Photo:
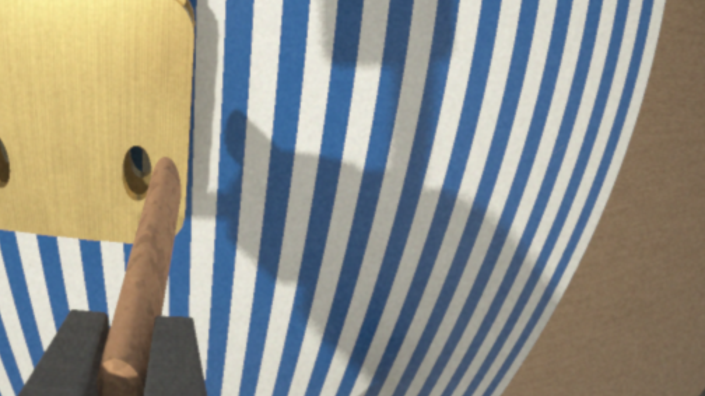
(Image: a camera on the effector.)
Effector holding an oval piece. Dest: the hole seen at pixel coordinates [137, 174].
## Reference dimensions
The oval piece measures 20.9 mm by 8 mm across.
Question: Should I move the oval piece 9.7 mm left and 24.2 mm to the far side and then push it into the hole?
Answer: Not yet. Swing the oval piece's back end 3° right, pivoting on its tip. Then make that move, and guide it straight in.
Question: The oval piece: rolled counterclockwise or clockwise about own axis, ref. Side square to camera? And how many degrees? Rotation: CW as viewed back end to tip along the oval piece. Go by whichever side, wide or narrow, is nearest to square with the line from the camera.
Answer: Counterclockwise, 10°
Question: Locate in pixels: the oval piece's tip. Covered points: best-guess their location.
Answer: [166, 188]
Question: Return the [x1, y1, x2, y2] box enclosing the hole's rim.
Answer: [122, 145, 151, 200]
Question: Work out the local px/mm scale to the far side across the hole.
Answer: 2.3
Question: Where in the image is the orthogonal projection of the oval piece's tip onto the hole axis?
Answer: [119, 250]
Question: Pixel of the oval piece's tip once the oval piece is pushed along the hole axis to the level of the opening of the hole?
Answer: [175, 120]
